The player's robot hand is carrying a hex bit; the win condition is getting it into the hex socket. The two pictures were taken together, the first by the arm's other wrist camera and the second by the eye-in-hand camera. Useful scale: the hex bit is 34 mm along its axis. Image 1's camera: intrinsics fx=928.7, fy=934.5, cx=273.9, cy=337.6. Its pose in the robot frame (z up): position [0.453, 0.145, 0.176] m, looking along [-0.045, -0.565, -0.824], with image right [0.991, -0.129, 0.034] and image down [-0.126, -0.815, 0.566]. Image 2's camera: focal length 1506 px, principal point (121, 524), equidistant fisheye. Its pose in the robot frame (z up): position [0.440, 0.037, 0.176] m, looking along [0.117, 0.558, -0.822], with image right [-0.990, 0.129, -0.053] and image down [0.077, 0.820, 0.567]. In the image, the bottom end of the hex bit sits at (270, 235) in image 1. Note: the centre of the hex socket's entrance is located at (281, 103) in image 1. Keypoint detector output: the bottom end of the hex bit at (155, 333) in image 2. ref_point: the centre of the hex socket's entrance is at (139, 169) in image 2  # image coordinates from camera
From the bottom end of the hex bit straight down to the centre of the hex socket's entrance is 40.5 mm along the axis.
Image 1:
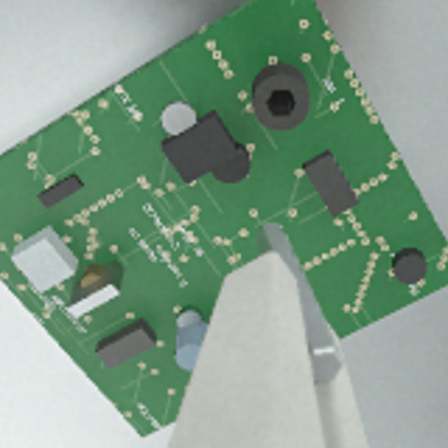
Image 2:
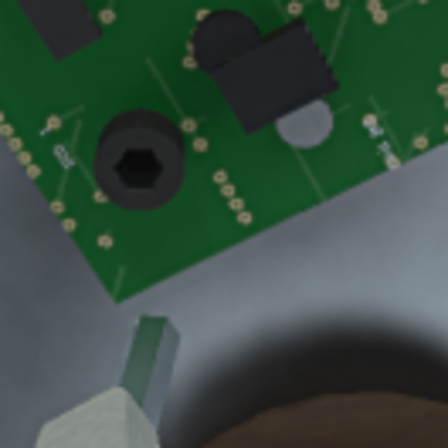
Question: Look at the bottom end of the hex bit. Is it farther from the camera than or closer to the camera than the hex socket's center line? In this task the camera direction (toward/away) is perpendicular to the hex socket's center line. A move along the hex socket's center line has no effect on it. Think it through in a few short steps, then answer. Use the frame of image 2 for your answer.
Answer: Image 2: leading end at (155, 333), hex socket at (139, 169)
Image 1: leading end at (270, 235), hex socket at (281, 103)
Let g be the gap along the axis, d the offset away from image 2's camera, and s the offset to the right in image 2
s ≈ 2.8 mm
In image 2 it looks 12.5 mm out along the axis: 0.36 g + 0.93 d - 0.02 s = 12.5
In image 1 it looks 15.7 mm out along the axis: 0.35 g - 0.92 d - 0.18 s = 15.7
Solving: g = 40.5 mm, d = -2.2 mm
=> Closer
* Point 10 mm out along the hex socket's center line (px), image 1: (283, 127)
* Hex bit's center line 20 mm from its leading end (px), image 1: (298, 304)
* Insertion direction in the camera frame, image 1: [-0.03, -0.57, 0.82]
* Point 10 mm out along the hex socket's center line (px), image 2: (134, 206)
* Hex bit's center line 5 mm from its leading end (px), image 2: (145, 370)
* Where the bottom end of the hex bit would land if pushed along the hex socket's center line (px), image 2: (168, 152)
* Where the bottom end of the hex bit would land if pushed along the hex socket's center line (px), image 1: (262, 115)
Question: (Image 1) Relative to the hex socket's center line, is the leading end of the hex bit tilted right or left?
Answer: Left
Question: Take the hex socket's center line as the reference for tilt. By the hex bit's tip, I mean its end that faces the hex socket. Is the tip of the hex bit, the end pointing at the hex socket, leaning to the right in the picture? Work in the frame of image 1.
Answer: No
